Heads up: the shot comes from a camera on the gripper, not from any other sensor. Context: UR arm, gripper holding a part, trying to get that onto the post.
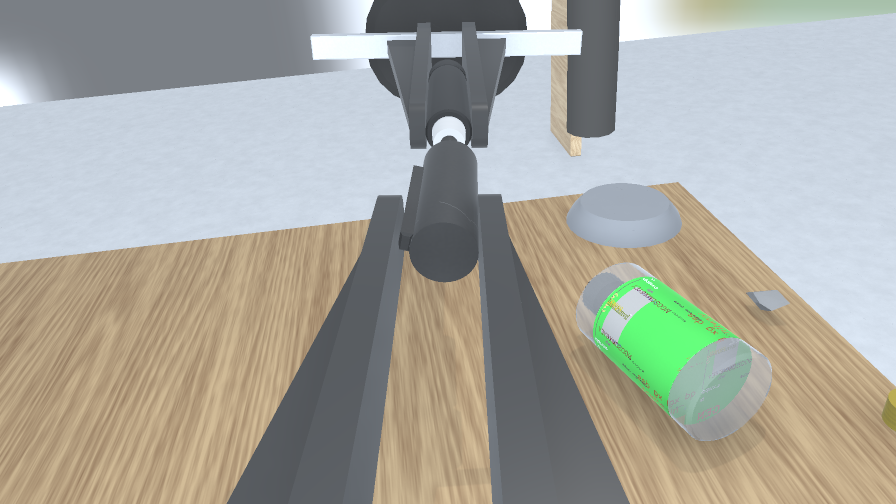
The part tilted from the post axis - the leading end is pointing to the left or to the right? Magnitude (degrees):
2.4° right
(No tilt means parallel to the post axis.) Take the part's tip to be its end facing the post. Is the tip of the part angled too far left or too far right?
Too far right
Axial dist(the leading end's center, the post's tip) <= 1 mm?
no
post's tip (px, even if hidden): (449, 151)
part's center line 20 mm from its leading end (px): (447, 201)
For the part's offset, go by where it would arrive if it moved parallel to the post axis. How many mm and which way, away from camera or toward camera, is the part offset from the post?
2 mm toward the camera.
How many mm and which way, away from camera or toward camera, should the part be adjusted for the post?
2 mm away from the camera.
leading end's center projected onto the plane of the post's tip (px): (449, 143)
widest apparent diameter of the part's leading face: 54 px
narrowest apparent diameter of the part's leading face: 50 px
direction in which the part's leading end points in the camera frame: [0.03, -0.51, 0.86]
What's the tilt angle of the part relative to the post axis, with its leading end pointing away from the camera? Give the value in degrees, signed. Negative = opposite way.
-1.2
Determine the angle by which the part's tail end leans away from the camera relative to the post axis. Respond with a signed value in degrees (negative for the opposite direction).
1.2
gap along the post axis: 16 mm
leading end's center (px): (450, 165)
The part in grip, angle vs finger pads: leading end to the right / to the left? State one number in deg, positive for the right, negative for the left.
1.4
